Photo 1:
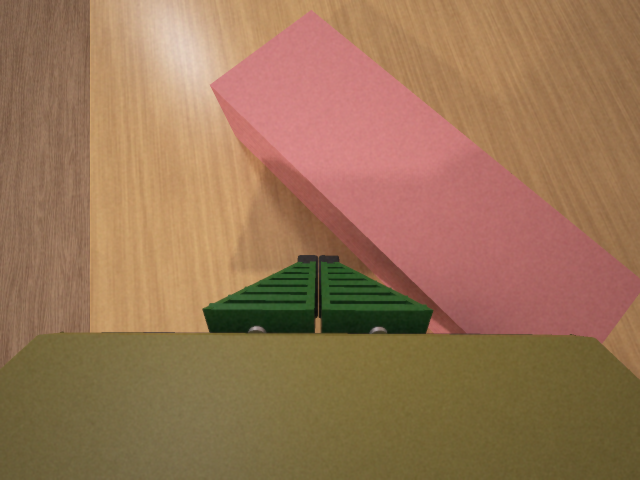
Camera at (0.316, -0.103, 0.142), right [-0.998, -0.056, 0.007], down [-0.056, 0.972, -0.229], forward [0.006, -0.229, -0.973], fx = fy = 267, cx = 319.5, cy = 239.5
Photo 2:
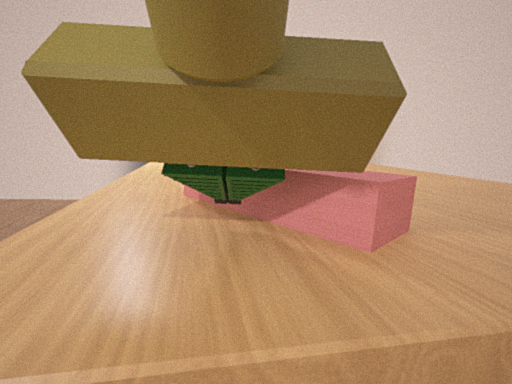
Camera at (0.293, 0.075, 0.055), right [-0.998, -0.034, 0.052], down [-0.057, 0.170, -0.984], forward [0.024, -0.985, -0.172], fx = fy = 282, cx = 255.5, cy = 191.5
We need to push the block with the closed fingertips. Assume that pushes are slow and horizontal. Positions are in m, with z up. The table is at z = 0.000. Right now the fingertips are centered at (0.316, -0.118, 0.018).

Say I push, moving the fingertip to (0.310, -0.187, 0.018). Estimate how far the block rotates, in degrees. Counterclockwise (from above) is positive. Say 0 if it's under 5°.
-21
